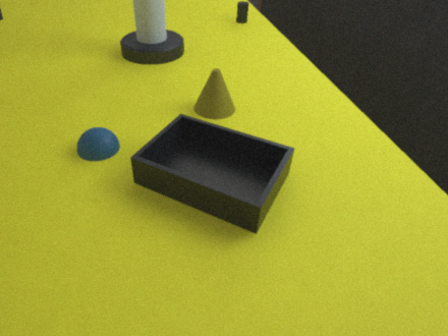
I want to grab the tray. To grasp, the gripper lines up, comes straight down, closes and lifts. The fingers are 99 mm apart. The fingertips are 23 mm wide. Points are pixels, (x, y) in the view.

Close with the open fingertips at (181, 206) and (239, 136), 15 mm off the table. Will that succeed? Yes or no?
Yes
